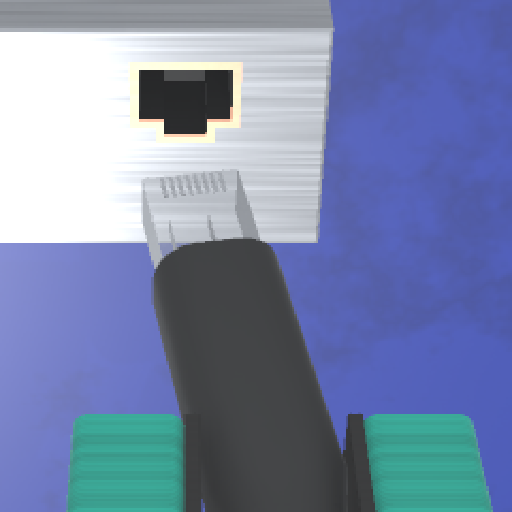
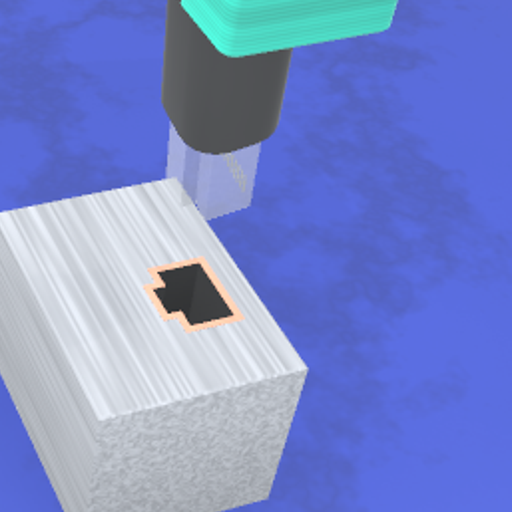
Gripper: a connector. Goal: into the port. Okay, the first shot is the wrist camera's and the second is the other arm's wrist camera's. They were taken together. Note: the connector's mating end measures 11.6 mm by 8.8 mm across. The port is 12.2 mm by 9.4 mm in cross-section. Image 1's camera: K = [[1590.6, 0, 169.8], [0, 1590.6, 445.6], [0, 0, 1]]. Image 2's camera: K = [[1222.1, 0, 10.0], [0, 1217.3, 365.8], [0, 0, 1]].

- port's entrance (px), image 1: (185, 95)
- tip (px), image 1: (188, 193)
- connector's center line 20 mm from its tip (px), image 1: (222, 310)
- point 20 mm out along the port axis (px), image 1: (186, 175)
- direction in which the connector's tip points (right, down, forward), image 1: [-0.18, -0.76, 0.62]
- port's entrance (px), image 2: (195, 293)
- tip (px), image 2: (209, 183)
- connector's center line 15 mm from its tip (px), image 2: (219, 110)
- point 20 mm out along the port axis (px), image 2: (215, 190)
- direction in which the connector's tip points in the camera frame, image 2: [0.06, 0.49, 0.87]
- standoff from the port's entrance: 22 mm
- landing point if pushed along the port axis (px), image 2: (187, 296)
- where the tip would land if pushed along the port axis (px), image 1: (187, 104)
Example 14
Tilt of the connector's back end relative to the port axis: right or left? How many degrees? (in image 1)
10° right
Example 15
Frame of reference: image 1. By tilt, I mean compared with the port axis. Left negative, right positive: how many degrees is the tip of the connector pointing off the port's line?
-10°
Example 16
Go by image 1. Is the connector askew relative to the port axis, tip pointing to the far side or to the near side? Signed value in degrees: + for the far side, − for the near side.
-10
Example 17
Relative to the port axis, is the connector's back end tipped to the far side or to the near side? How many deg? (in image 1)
10° to the far side
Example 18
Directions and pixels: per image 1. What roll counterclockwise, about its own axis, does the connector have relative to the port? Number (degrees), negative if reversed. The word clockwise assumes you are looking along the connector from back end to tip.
0
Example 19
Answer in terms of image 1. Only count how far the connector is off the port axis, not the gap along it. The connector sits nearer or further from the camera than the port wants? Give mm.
Further, 1 mm.
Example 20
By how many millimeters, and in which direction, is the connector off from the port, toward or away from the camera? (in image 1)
1 mm away from the camera
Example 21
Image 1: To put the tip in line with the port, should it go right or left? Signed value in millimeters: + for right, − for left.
0
